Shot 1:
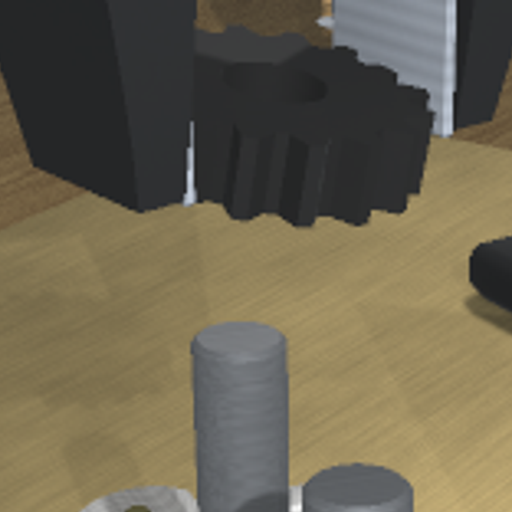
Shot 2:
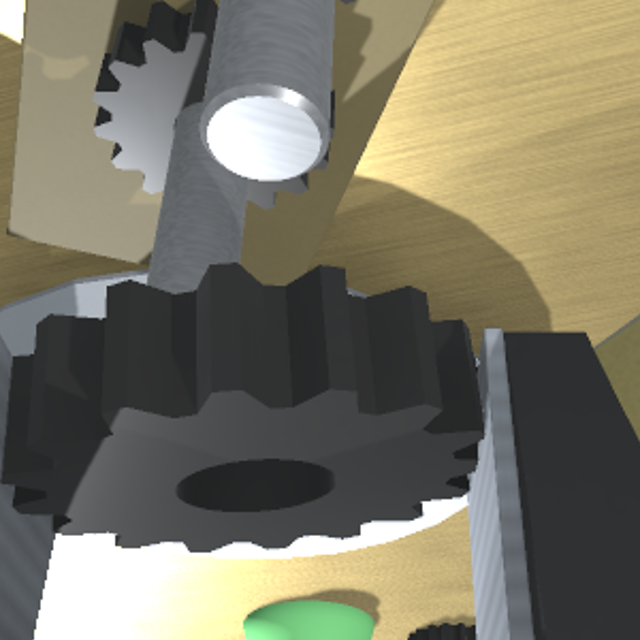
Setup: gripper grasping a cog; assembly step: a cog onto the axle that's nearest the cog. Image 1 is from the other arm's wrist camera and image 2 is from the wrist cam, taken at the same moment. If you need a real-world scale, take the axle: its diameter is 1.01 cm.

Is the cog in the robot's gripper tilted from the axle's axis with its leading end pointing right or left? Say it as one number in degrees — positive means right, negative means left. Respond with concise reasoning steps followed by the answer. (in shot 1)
Leading end at [262, 160]
10 mm back along its center line: [277, 57]
If it were straight, that would be at [260, 54]
The difference has a component of 17.5 px right
At about 10.61 px/mm, that's 17.5 / 10.61 = 1.6 mm
Its back end leans asin(1.6 / 10) = 9° that way, so its leading end points left
So: -9
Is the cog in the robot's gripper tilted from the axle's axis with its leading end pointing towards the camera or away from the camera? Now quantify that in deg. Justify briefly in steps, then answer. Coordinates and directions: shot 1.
If it were straight, the cog would be seen about 73° from end-on
It's seen about 69° from end-on
Its back end leans 73 - 69 = 4° towards the camera, so its leading end points away from the camera
So: Away, 4°
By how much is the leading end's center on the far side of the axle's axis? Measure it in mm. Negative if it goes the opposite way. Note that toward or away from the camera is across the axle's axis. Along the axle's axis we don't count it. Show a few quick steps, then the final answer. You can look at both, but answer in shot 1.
Shot 1: leading end at [262, 160], axle at [238, 337]
Shot 2: leading end at [253, 380], axle at [264, 140]
Let g be the gap along the axis, d the offset away from shot 1's camera, and s the offset to the right in shot 1
s ≈ 2.8 mm
In shot 1 it looks 16.7 mm out along the axis: 0.93 g + 0.38 d = 16.7
In shot 2 it looks 16.5 mm out along the axis: 0.68 g - 0.65 d + 0.33 s = 16.5
Solving: g = 19.4 mm, d = -3.6 mm
So: -3.6
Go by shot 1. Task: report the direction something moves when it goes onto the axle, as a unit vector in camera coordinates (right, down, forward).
[0.01, 0.82, 0.57]
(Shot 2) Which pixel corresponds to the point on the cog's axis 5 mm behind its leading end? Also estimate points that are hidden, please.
[256, 448]
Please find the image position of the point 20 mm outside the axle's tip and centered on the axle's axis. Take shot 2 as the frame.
[243, 350]
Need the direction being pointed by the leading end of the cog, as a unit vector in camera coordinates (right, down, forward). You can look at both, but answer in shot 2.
[-0.11, -0.87, 0.47]
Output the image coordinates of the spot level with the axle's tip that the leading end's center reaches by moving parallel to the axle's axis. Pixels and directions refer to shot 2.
[271, 181]
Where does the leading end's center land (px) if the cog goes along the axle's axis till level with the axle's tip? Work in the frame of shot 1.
[266, 349]
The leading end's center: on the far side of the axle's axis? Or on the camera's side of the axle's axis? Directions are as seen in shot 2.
Far side
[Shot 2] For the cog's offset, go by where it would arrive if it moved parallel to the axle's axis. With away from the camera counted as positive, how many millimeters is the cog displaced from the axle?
4.4 mm
